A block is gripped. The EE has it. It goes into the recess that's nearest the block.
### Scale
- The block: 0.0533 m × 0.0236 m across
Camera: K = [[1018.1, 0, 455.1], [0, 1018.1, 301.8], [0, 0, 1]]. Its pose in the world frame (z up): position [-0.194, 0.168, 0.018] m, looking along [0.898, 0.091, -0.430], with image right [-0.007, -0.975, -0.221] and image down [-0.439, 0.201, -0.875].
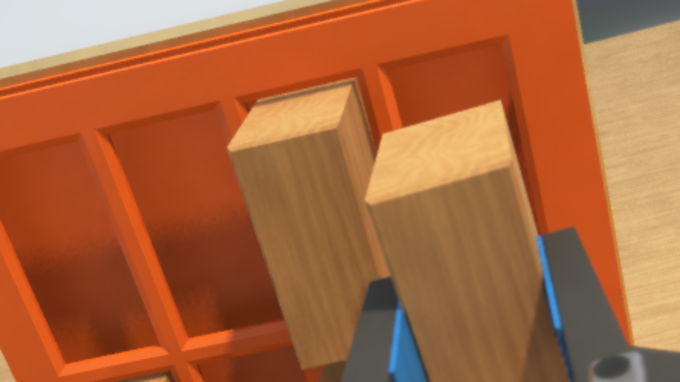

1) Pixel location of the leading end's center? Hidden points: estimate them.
(479, 241)
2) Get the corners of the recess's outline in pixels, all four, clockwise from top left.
(386, 71), (501, 44), (547, 268), (443, 289)
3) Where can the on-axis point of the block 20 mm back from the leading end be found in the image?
(481, 278)
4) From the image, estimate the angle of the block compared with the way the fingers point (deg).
0
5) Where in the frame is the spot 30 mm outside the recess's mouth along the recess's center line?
(473, 220)
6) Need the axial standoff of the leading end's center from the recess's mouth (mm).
39.0
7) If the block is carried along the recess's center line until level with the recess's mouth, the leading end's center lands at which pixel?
(474, 177)
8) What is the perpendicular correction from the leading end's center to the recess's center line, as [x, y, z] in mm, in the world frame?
[0.0, 0.7, 1.1]
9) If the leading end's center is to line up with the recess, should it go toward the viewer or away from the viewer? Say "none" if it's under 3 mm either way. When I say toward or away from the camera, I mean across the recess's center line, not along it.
none
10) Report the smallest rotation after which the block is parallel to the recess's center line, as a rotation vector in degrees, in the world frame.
[0, -3, 0]
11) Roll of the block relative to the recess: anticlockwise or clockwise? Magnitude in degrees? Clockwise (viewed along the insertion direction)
4° anticlockwise
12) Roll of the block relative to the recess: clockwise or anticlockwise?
anticlockwise
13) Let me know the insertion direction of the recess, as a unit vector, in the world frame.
[1.00, 0.00, 0.00]
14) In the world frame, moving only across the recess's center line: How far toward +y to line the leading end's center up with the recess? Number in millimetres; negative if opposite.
0.7
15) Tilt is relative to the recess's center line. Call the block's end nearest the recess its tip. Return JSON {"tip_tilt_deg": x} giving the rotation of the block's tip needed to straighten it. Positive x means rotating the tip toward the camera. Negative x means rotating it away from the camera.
{"tip_tilt_deg": 3}
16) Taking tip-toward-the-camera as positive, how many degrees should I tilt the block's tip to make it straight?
3 degrees
